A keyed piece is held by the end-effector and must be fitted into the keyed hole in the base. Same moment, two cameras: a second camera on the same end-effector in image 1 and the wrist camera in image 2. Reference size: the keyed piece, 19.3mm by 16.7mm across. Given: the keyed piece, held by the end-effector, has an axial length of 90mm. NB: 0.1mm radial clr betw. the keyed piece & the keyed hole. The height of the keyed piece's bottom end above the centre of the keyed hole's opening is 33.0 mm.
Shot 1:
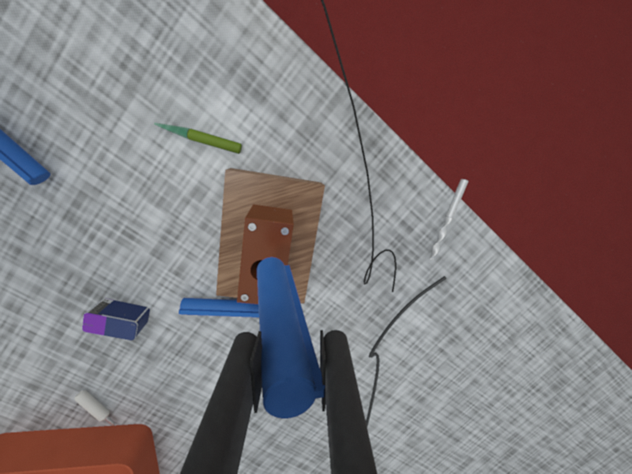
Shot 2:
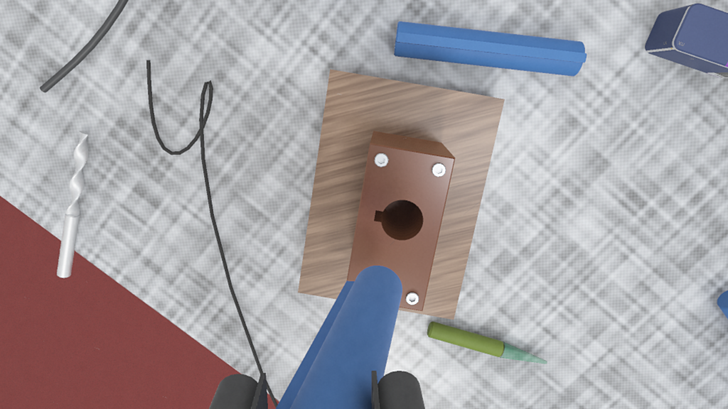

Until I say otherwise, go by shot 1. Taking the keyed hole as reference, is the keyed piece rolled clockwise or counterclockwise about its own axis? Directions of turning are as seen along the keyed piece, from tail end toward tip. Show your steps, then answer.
Across its tip, its midline runs from [255, 270] to [286, 268]
Matched to the keyed hole, that would run from [255, 268] to [285, 270]
So it's rolled about 10° counterclockwise
=> Counterclockwise

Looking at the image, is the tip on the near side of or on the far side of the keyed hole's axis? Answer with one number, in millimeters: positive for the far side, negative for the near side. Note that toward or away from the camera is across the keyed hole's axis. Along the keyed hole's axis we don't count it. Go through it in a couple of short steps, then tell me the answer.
Shot 1: tip at [271, 269], keyed hole at [262, 270]
Shot 2: tip at [378, 288], keyed hole at [402, 220]
Let g be the gap along the axis, d the offset away from shot 1's camera, and s the offset to the right in shot 1
s ≈ 5.7 mm
In shot 1 it looks -1.5 mm out along the axis: 0.41 g + 0.91 d - 0.03 s = -1.5
In shot 2 it looks 22.3 mm out along the axis: 0.27 g - 0.92 d - 0.3 s = 22.3
Solving: g = 33.1 mm, d = -16.4 mm
=> -16.4

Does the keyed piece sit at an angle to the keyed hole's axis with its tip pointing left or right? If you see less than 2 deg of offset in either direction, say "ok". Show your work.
Tip at [271, 269]
50 mm back along its center line: [278, 319]
If it were straight, that would be at [265, 316]
The difference has a component of 13.5 px right
At about 2.31 px/mm, that's 13.5 / 2.31 = 5.8 mm
Its tail end leans asin(5.8 / 50) = 7° that way, so its tip points left
=> Left

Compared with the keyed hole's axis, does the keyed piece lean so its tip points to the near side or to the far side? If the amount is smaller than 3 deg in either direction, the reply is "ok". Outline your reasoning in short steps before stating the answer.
If it were straight, the keyed piece would be seen about 24° from end-on
It's seen about 26° from end-on
Its tail end leans 26 - 24 = 2° to the far side, so its tip points to the near side
=> ok
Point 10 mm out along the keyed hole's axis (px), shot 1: [260, 276]
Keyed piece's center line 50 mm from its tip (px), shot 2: [352, 360]
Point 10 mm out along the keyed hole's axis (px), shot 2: [402, 227]
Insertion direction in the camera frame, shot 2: [0.05, -0.24, 0.97]
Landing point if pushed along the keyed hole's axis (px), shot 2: [379, 255]
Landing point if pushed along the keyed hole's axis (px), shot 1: [273, 250]

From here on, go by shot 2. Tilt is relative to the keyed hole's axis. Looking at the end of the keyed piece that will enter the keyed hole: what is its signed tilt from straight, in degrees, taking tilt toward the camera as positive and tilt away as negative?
-3°

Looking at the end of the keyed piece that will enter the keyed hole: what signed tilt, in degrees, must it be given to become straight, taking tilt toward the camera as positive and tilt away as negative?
3°
